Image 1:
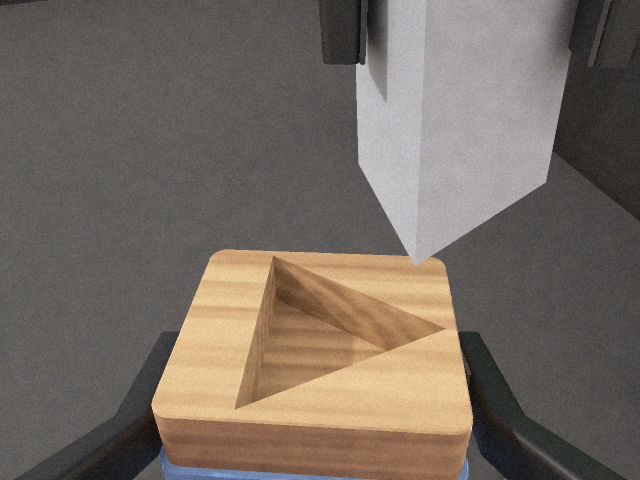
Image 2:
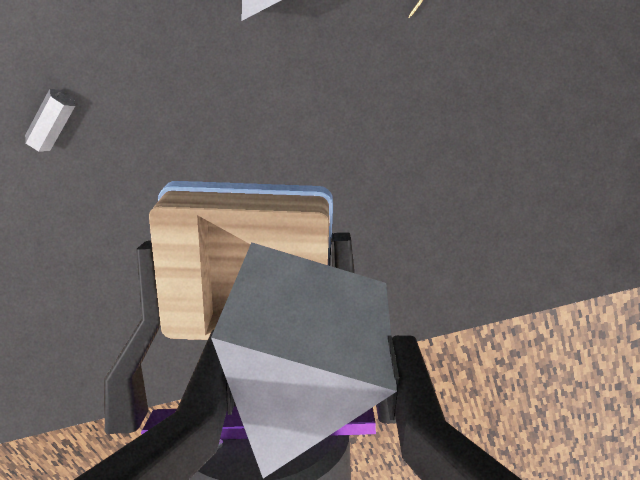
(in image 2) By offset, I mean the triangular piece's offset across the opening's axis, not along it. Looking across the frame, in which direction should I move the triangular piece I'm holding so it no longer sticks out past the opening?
To the left.
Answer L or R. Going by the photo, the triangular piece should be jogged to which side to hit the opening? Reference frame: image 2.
L
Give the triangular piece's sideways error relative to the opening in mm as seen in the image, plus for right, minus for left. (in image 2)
+23.2 mm
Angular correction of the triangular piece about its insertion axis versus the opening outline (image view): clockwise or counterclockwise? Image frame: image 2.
clockwise
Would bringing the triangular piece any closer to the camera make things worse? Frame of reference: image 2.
Yes
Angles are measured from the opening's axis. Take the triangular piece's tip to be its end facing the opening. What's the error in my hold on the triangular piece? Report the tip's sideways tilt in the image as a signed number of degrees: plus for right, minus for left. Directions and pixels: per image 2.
3.0°
